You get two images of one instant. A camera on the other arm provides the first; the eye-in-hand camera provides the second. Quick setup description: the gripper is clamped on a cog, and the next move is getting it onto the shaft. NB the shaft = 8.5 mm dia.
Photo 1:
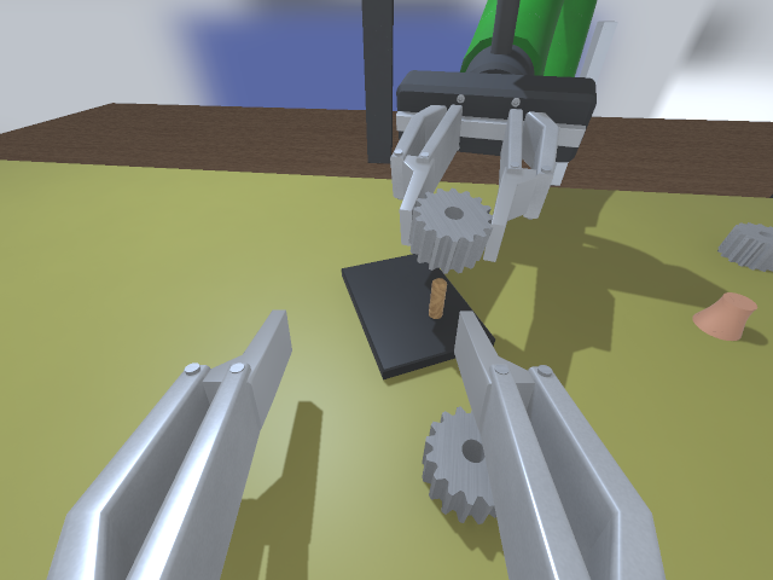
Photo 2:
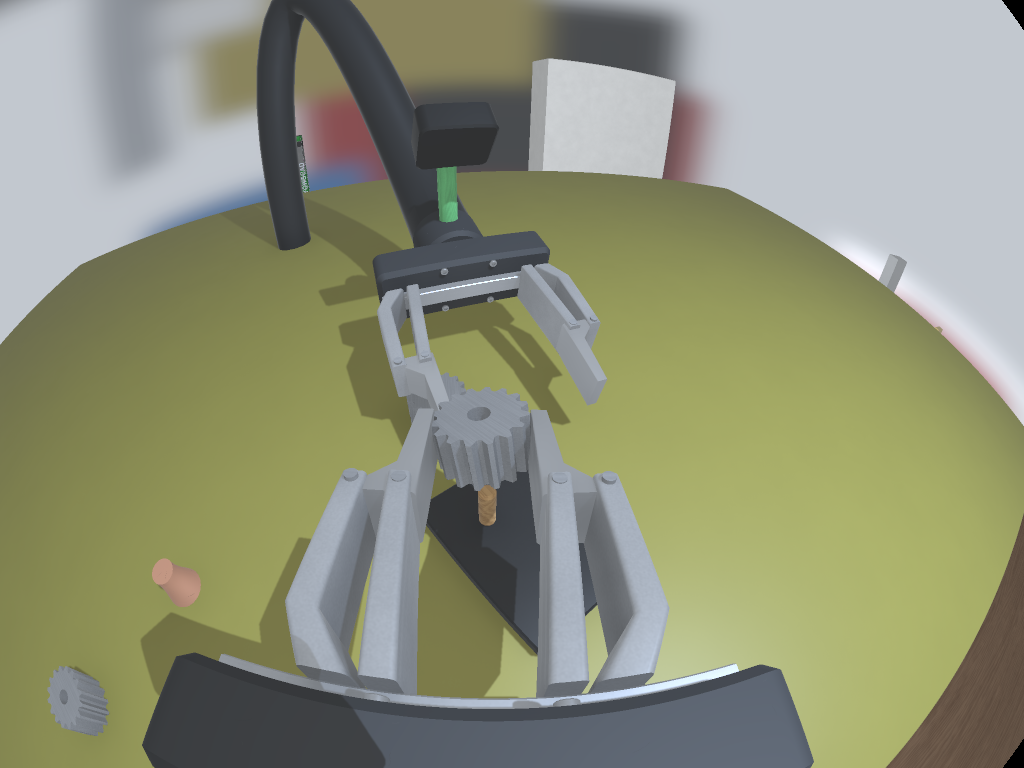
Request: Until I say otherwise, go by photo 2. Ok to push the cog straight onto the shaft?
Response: Not yet. Tilt the cog's top 7° right and 11° towards the camera, pivoting on its leading end. Move the cog 0.7 mm towards the camera. Then guide it straight on.

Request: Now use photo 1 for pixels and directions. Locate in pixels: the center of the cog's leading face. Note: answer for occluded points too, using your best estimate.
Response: (445, 245)

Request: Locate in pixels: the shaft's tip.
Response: (439, 281)

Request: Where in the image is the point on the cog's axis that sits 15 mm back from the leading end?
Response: (451, 223)

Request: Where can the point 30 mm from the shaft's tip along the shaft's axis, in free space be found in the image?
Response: (446, 235)

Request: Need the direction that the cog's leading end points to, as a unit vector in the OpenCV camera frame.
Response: [-0.05, 0.59, 0.80]

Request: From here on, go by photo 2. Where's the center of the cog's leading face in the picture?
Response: (486, 457)

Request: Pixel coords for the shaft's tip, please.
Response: (487, 490)

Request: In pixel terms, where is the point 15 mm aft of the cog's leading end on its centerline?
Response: (481, 427)

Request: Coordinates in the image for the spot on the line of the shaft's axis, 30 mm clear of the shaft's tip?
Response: (486, 449)

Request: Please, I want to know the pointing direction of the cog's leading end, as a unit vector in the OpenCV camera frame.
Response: [0.11, 0.85, 0.51]

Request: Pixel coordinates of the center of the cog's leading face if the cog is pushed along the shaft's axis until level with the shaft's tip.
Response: (486, 489)

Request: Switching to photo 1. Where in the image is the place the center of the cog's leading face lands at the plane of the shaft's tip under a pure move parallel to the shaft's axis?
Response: (440, 282)

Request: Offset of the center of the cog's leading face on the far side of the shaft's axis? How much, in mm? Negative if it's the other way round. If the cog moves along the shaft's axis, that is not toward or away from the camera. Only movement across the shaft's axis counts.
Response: -0.8
